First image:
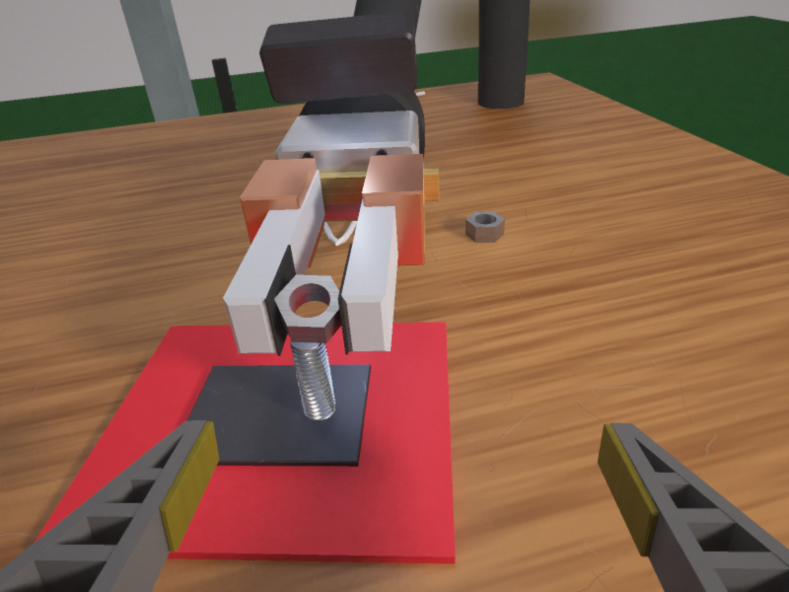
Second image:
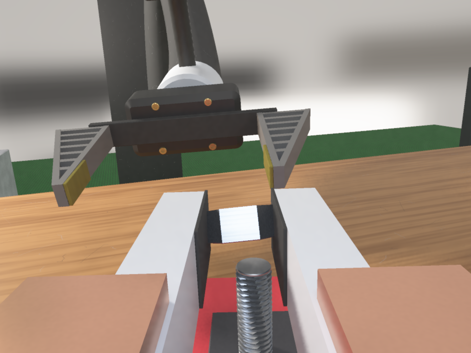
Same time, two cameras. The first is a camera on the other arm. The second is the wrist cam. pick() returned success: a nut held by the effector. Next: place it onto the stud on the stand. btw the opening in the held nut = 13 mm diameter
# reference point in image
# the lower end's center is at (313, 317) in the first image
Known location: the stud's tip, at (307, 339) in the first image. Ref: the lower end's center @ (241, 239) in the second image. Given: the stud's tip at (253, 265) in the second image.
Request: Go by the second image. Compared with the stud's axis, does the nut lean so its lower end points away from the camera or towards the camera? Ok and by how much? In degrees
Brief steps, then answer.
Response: If it were straight, the nut would be seen about 65° from end-on
It's seen about 87° from end-on
Its top leans 87 - 65 = 22° away from the camera, so its lower end points towards the camera
=> 22 degrees towards
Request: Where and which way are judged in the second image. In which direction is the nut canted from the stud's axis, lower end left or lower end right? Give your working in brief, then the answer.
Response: Lower end at (241, 239)
10 mm back along its center line: (238, 208)
If it were straight, that would be at (240, 210)
The difference has a component of 2.5 px left
At about 3.17 px/mm, that's 2.5 / 3.17 = 0.8 mm
Its top leans asin(0.8 / 10) = 5° that way, so its lower end points right
=> right
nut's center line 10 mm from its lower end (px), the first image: (309, 300)
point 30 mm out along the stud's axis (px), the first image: (292, 262)
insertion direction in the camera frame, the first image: [0.06, 0.83, 0.56]
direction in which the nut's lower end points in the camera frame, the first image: [0.00, 0.56, 0.83]
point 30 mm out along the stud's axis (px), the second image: (251, 176)
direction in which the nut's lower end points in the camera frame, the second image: [0.10, 0.99, -0.11]
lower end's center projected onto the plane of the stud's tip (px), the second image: (242, 265)
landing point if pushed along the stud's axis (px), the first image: (317, 339)
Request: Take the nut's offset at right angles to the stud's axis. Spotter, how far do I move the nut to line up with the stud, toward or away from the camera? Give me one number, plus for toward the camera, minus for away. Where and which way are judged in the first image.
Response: -1.1 mm
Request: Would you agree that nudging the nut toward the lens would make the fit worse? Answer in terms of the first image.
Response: Yes
